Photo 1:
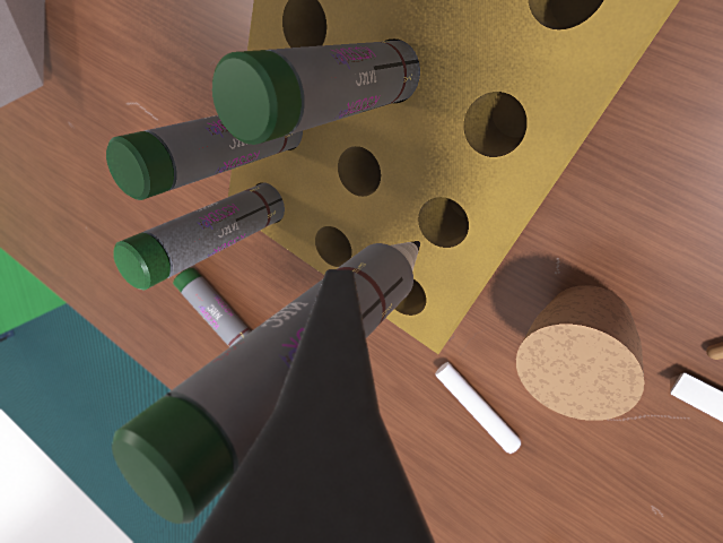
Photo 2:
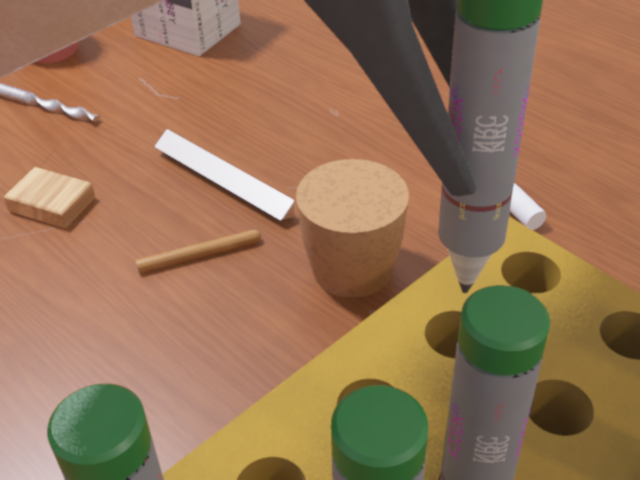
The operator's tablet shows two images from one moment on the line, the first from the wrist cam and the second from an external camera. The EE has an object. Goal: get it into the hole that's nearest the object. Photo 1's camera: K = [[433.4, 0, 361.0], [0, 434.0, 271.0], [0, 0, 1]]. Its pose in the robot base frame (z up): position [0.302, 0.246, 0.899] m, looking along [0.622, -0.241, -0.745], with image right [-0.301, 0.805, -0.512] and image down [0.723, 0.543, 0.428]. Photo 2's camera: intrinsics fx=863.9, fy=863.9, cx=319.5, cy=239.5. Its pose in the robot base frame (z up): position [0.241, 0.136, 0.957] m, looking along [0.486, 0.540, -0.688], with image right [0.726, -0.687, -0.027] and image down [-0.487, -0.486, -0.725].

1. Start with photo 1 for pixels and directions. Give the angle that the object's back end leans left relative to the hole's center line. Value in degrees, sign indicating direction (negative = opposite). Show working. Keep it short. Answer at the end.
Leading end at (417, 243)
50 mm back along its center line: (317, 331)
If it were straight, that would be at (317, 335)
The difference has a component of 0.4 px right
At about 4.25 px/mm, that's 0.4 / 4.25 = 0.1 mm
Its back end leans asin(0.1 / 50) = 0° that way
Final answer: 0
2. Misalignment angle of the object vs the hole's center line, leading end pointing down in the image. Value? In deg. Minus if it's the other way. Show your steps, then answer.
Leading end at (417, 243)
50 mm back along its center line: (317, 331)
If it were straight, that would be at (317, 335)
The difference has a component of 4.0 px up in the image
At about 3.88 px/mm, that's 4.0 / 3.88 = 1.0 mm
Its back end leans asin(1.0 / 50) = 1° that way, so its leading end points down in the image
Final answer: 1
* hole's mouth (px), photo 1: (442, 223)
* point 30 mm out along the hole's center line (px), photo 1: (401, 261)
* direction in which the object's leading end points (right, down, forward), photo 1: [0.51, -0.41, 0.76]
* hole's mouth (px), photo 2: (456, 334)
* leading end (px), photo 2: (464, 291)
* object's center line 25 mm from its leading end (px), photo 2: (473, 220)
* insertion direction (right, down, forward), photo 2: [0.03, 0.73, 0.69]
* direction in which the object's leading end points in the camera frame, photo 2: [0.04, 0.71, 0.70]
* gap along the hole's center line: 17.3 mm
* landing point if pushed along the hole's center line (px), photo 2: (459, 334)
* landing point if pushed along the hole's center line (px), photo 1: (440, 223)
